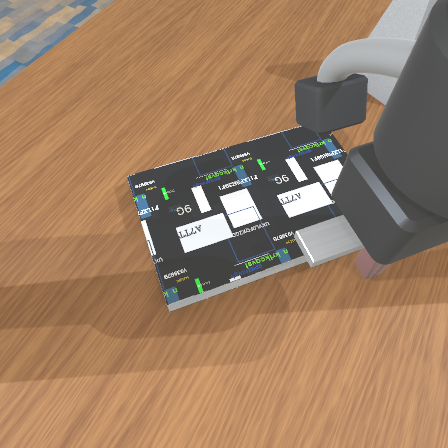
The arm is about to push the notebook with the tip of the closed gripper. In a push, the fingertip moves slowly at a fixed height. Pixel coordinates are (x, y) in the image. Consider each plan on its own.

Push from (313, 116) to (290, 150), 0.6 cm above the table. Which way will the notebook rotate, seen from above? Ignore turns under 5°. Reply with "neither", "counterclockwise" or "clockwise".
clockwise

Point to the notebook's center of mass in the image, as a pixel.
(255, 203)

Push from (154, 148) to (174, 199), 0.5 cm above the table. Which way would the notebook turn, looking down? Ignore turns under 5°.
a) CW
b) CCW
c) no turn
b

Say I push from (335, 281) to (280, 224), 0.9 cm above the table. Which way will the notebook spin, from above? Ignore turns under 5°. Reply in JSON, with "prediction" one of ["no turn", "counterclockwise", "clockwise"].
{"prediction": "no turn"}

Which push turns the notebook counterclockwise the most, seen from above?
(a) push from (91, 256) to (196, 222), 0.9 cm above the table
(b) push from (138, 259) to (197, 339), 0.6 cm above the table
(b)

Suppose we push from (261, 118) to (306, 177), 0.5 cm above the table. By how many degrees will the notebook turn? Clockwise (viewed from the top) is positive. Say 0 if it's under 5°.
23

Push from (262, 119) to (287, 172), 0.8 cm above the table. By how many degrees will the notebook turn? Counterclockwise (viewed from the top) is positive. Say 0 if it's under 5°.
-16

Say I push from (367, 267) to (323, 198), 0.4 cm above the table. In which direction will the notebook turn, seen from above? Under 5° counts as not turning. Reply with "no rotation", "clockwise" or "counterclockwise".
counterclockwise

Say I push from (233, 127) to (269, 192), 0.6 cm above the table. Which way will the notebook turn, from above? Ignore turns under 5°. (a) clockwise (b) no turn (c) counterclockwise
a

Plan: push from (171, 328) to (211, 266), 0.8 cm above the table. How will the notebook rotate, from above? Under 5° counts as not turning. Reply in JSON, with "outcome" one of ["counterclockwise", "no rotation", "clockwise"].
{"outcome": "clockwise"}

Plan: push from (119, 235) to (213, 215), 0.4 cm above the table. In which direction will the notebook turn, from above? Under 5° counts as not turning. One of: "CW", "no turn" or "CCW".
no turn

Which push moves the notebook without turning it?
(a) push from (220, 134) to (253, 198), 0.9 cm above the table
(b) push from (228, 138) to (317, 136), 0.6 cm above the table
(a)
